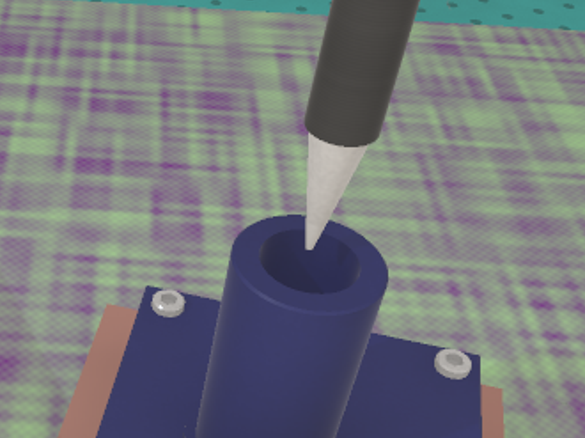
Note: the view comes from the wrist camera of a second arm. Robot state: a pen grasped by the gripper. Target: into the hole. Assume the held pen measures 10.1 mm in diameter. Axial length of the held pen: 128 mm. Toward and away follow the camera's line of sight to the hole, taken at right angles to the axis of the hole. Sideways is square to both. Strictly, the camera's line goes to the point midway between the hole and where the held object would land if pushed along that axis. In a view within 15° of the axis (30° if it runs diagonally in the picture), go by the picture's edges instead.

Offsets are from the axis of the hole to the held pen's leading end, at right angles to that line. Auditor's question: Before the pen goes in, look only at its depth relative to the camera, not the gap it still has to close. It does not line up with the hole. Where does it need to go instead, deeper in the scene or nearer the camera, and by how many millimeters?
Nearer the camera, 1.1 mm

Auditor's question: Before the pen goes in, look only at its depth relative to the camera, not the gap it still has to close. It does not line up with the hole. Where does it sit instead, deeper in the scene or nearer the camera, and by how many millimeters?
Deeper in the scene, 1.1 mm
